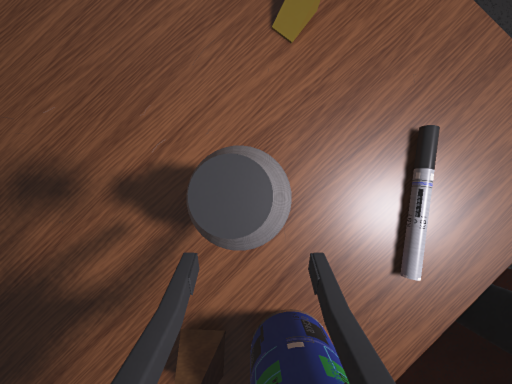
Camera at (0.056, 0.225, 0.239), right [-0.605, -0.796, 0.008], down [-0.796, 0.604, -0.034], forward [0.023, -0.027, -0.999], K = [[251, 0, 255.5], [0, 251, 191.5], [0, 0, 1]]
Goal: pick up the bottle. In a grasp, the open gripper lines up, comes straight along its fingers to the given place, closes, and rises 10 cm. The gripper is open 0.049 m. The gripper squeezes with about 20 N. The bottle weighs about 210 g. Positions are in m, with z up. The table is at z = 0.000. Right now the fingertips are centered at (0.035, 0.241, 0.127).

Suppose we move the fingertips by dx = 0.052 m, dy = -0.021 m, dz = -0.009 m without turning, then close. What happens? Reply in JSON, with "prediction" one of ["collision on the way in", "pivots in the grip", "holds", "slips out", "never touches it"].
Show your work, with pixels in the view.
Open fingertips: (172, 144) and (273, 144)
Their height above the table: 0.118 m
Way in: clear.
The fingers overlap it by 0.048 m from their tips.
Width at the pads: 0.021 m
Once gripped, the pads press on it about 15° from head-on.
Weight: about 210 g
Center of mass: (242, 198)
The pads can hold that.
Answer: {"prediction": "holds"}

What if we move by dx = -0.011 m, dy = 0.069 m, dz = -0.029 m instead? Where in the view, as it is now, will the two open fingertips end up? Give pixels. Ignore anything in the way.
(121, 339) and (211, 339)

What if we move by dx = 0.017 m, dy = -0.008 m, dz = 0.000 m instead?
(189, 218) and (299, 219)

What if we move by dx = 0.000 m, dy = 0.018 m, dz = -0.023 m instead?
(181, 270) and (273, 270)

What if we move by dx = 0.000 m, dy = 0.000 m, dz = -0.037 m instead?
(211, 245) and (294, 245)
